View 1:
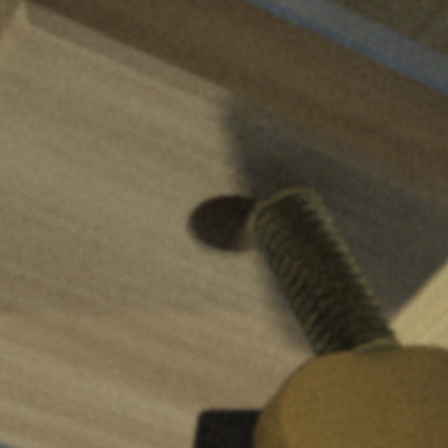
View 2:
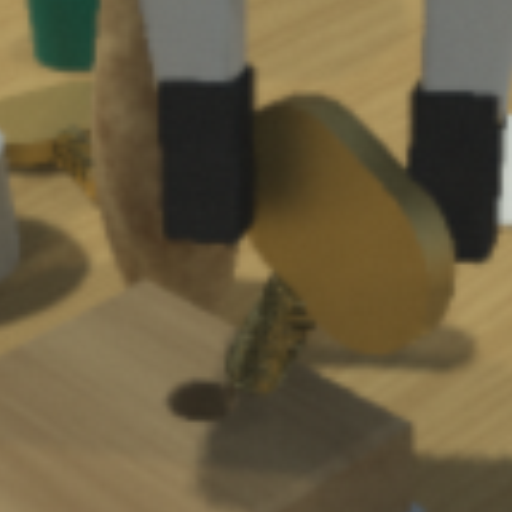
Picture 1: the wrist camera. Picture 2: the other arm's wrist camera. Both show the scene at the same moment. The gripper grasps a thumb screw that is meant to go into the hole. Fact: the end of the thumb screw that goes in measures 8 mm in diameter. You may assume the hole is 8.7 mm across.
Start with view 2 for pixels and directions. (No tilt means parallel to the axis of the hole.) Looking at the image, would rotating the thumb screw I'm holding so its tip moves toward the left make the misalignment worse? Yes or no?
Yes

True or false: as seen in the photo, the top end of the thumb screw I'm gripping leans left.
False

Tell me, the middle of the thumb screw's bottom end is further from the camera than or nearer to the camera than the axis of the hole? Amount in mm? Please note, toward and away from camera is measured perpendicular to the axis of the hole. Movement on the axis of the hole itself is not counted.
further, 3 mm

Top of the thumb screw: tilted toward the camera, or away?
Toward

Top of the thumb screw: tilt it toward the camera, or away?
Away
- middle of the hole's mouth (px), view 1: (233, 227)
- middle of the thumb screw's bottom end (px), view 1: (283, 210)
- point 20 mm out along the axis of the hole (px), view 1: (219, 382)
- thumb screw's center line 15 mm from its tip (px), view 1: (347, 331)
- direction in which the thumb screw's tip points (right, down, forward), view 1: [-0.44, -0.78, 0.45]
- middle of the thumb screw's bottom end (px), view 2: (251, 371)
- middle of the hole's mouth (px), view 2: (202, 398)
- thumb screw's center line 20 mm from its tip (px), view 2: (307, 276)
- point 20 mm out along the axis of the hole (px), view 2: (190, 265)
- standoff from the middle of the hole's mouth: 2 mm
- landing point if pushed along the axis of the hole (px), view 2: (252, 383)
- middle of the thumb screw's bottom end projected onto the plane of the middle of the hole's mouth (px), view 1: (284, 197)
